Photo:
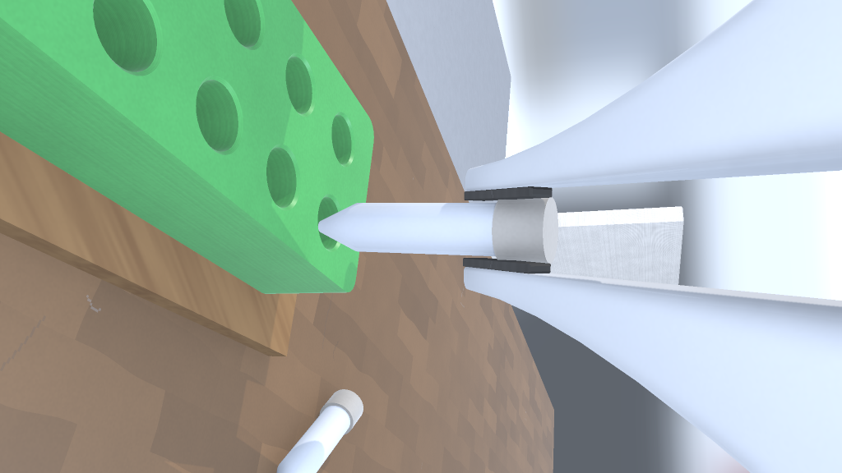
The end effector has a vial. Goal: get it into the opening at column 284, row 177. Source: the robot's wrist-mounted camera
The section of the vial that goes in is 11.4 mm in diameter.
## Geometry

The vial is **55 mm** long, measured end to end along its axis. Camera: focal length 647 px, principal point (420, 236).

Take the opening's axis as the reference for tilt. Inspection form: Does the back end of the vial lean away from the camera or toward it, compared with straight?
The back end leans 7° toward the camera.

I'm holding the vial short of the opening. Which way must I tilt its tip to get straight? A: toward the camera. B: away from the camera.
A

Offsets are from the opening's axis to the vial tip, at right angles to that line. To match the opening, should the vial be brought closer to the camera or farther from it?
Farther

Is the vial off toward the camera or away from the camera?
toward the camera

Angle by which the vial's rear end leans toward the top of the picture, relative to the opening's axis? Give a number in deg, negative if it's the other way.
-3

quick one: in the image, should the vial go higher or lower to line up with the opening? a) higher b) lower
a
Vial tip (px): (321, 226)
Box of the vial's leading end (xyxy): [318, 220, 324, 232]
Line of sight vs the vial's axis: 57 degrees
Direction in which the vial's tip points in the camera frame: [-0.91, -0.02, 0.41]
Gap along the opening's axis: 10 mm
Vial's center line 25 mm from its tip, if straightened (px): (420, 221)
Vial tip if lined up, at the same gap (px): (319, 174)
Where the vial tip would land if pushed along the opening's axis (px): (285, 228)
